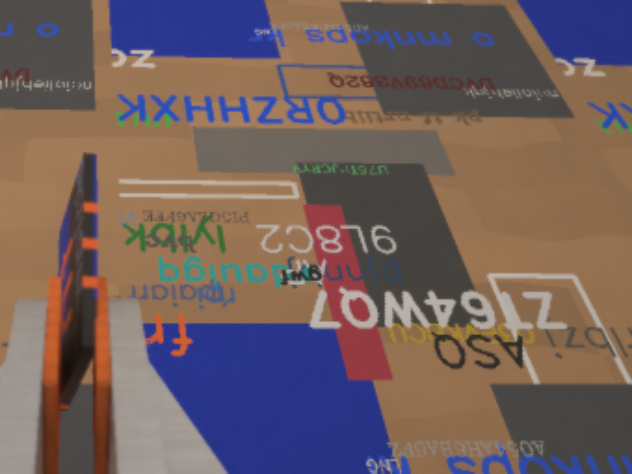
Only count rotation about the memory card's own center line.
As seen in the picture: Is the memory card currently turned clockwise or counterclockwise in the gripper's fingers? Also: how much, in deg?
10° clockwise
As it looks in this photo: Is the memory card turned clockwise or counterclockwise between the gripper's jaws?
clockwise
